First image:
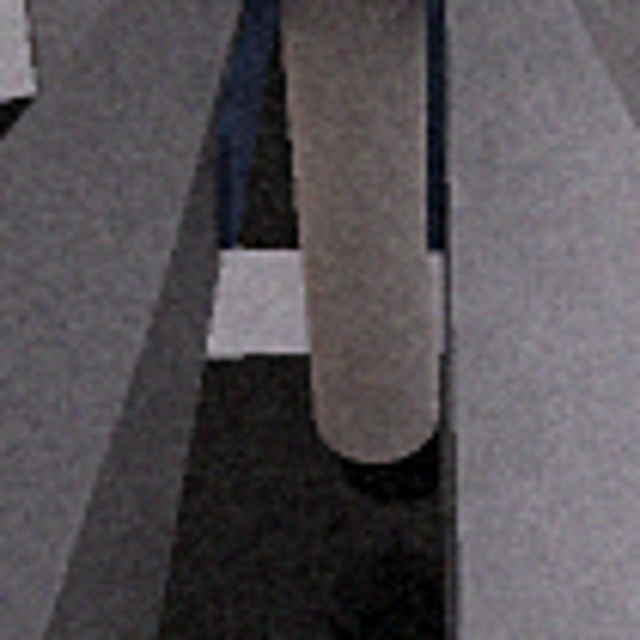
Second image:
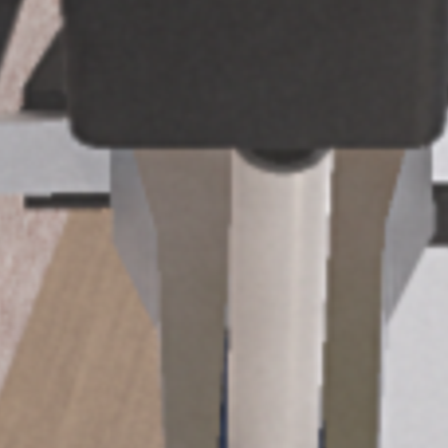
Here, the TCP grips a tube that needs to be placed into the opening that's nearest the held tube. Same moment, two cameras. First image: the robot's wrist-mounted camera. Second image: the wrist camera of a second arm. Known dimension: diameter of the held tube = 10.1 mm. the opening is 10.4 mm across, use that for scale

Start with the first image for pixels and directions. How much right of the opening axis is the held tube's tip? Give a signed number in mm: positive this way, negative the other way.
-1.5
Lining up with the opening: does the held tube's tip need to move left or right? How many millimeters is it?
1.5 mm right
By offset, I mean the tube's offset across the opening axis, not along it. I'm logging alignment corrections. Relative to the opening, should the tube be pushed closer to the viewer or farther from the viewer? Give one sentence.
It should be pushed farther from the viewer.
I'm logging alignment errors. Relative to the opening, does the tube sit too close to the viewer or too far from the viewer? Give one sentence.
It sits too close to the viewer.
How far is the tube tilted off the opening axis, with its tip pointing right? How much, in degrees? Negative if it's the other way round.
2
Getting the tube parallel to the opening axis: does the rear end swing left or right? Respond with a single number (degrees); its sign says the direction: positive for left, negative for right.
-2
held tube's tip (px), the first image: (377, 407)
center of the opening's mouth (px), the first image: (395, 443)
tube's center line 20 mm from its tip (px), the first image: (368, 248)
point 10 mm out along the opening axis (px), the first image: (396, 372)
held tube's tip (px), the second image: (282, 137)
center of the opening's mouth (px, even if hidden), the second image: (297, 88)
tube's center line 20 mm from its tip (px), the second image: (277, 290)
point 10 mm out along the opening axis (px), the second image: (297, 168)
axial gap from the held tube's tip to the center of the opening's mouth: 7.3 mm
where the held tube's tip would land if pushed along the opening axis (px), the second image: (282, 79)
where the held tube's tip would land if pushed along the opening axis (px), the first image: (377, 458)
